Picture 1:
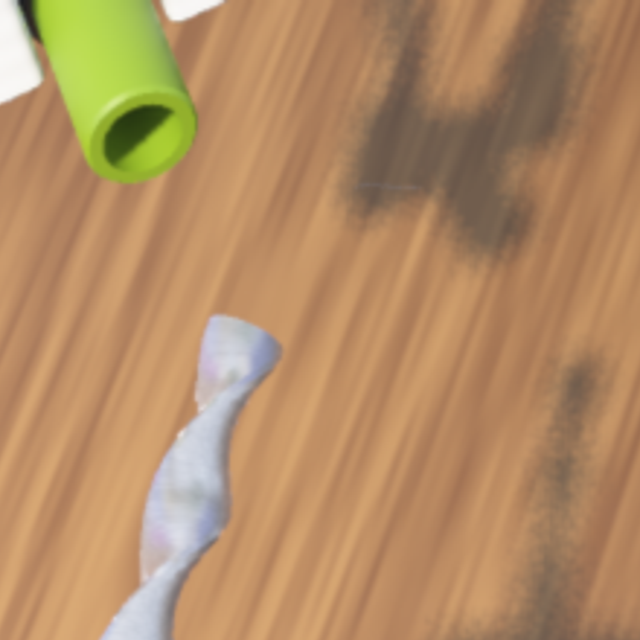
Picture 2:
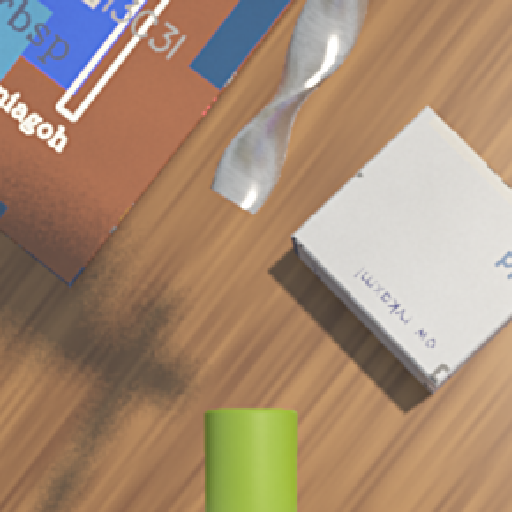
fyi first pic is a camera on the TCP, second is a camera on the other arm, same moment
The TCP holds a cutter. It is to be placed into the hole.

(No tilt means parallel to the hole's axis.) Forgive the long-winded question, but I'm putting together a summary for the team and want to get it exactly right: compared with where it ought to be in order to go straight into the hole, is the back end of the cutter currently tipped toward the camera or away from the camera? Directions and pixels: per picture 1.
Toward

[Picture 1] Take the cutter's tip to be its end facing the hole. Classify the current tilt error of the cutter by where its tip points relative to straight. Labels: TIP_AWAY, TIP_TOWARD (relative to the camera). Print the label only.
TIP_AWAY

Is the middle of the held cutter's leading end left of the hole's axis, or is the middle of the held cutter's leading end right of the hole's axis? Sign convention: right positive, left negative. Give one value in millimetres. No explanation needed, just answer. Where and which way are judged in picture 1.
2.2

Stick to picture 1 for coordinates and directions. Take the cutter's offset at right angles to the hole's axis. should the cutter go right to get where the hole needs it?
no

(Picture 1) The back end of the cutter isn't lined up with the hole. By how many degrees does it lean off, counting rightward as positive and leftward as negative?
-30°

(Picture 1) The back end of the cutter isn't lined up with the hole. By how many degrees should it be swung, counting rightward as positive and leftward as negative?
+30°

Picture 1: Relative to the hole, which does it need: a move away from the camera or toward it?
toward

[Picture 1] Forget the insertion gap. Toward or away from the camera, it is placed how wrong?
Too far away from the camera
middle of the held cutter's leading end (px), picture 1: (246, 335)
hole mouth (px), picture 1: (142, 138)
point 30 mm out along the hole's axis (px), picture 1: (236, 380)
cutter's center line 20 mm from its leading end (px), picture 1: (187, 511)
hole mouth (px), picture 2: (250, 409)
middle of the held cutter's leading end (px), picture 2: (232, 201)
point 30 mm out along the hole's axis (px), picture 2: (250, 159)
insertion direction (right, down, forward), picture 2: [0.00, 1.00, 0.08]
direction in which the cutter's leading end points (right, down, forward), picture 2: [-0.51, 0.83, 0.23]
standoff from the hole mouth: 25.2 mm
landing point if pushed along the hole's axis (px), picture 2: (232, 410)
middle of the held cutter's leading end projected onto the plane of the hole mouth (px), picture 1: (166, 135)

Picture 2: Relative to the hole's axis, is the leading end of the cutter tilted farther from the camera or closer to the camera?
farther
